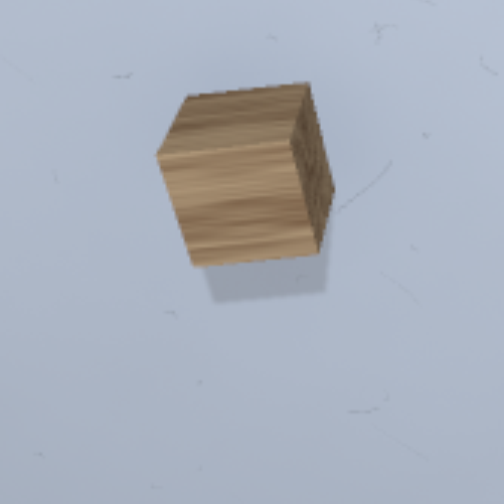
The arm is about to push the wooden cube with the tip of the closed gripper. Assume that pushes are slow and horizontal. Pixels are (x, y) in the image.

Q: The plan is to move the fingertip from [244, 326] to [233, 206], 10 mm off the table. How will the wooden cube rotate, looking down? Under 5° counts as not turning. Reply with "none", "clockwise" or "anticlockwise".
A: clockwise
